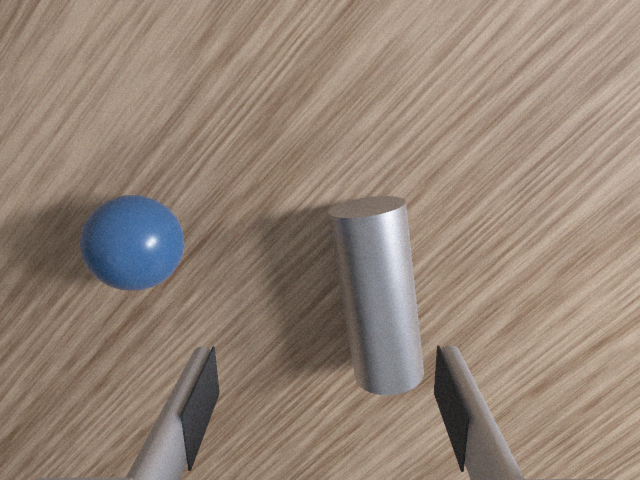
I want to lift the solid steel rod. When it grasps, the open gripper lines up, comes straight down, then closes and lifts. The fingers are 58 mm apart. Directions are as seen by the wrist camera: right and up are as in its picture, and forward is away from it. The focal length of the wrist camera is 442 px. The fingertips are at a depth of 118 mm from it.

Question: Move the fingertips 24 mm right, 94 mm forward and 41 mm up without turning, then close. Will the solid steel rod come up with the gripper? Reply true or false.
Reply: false

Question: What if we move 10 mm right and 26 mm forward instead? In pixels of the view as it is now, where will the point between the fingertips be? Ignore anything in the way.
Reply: [356, 346]

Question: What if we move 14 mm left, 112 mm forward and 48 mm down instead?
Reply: [295, 399]

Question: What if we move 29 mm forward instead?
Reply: [324, 344]

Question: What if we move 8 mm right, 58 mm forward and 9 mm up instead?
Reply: [344, 304]

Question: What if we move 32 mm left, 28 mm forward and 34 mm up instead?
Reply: [228, 242]

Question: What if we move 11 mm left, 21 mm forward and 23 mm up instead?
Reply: [290, 276]

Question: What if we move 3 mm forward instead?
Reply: [325, 367]
